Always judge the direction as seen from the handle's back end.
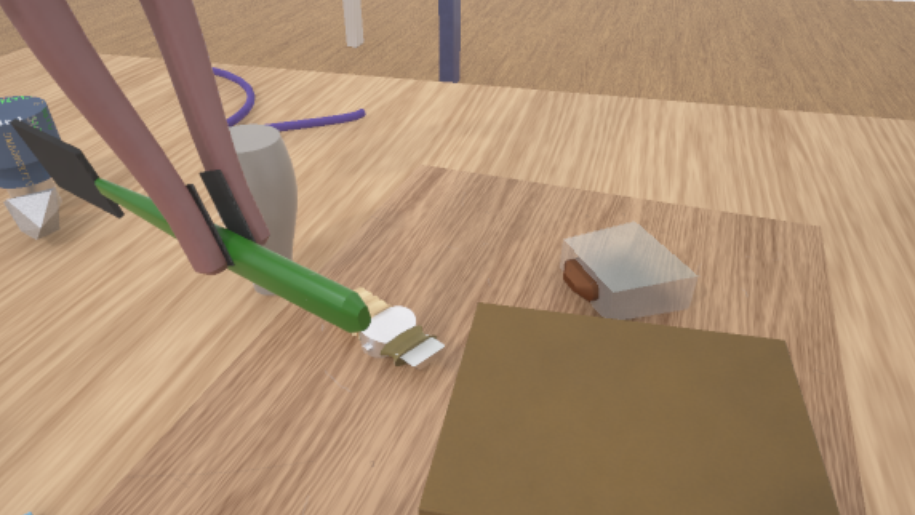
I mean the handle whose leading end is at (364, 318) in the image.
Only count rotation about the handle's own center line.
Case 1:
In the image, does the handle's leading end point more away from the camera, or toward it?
Toward
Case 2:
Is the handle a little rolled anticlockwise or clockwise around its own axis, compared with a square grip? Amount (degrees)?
Clockwise, 13°
